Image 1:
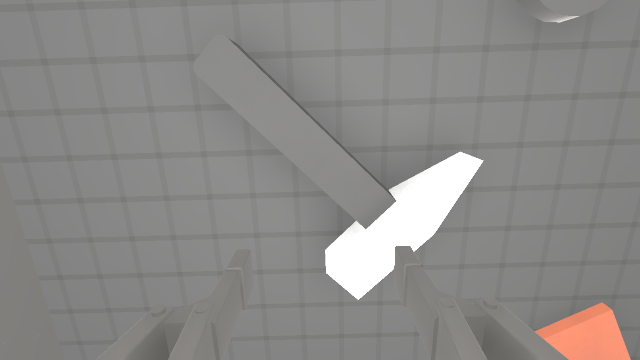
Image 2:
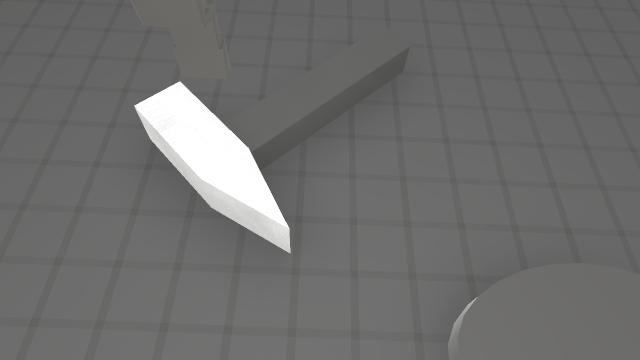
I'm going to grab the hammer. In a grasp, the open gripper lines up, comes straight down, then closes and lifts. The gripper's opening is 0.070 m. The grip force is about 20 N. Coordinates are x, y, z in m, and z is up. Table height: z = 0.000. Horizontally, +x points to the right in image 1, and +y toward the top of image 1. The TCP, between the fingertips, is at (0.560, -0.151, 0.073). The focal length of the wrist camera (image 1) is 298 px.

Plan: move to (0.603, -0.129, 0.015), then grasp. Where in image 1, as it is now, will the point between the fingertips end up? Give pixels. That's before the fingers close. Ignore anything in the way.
(386, 189)

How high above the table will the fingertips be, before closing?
0.015 m

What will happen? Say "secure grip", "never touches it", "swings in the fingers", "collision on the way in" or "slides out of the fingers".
collision on the way in

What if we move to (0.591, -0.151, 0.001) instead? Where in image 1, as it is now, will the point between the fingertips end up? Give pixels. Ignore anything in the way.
(364, 212)

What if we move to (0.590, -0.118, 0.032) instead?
(372, 180)

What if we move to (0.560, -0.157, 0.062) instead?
(322, 264)

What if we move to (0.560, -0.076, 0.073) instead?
(323, 110)
